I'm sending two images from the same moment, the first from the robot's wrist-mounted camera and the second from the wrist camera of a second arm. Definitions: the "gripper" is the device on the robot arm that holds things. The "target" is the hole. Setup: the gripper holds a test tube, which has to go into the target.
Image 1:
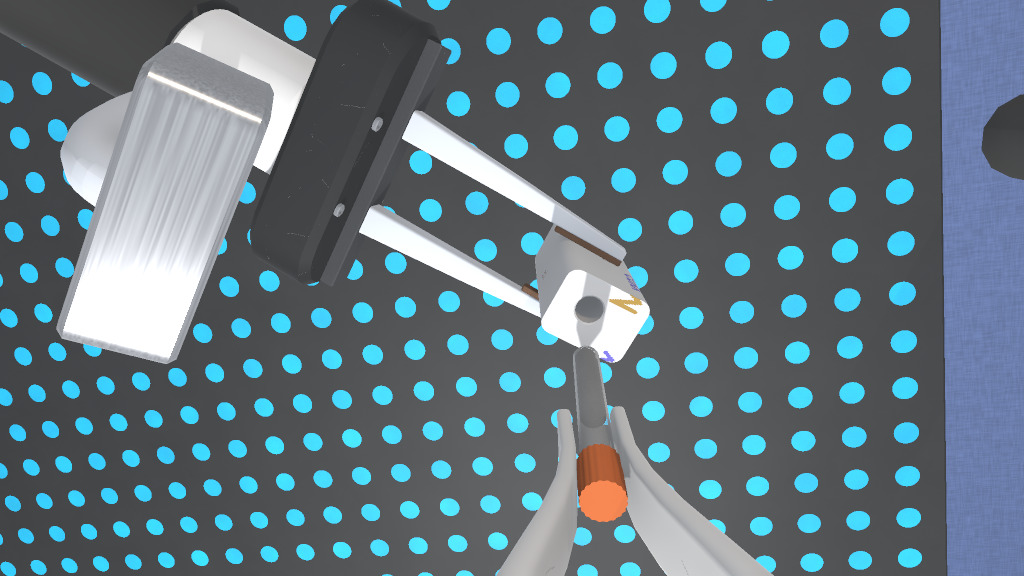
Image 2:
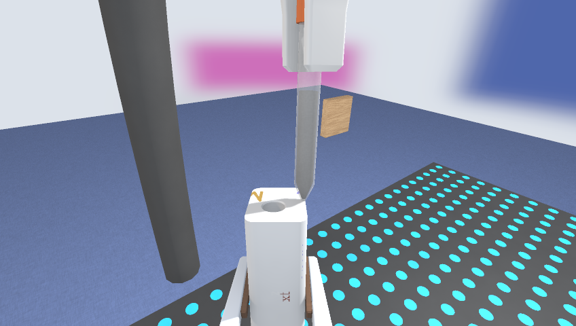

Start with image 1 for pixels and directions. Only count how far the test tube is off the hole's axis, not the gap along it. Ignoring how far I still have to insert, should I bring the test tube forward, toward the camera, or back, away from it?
I should bring it forward.
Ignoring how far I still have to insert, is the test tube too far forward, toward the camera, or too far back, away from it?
It's too far back.
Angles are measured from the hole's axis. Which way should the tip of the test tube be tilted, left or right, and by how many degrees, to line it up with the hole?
Left, 3 degrees
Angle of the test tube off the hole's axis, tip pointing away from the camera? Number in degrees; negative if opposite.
1
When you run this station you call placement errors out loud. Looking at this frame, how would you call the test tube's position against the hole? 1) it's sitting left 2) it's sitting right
1
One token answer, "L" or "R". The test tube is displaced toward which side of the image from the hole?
L
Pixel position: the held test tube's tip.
(584, 348)
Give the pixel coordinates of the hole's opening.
(589, 310)
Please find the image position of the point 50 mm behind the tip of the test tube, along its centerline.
(594, 427)
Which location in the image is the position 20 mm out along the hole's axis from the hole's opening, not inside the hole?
(596, 334)
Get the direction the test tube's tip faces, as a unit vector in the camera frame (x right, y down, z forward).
[0.06, -0.31, 0.95]
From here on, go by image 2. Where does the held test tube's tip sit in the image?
(303, 199)
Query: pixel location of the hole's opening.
(273, 206)
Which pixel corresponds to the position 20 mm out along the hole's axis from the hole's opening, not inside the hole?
(272, 159)
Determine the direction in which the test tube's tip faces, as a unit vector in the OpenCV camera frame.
[-0.02, 0.93, 0.37]
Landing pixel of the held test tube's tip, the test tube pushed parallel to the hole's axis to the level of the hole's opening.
(303, 200)
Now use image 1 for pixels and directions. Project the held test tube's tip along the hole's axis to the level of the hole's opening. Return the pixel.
(584, 348)
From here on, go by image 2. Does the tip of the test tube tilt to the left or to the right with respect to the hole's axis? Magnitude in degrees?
Left, 1°
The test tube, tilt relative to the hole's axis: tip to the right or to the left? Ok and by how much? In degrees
Left, 1°
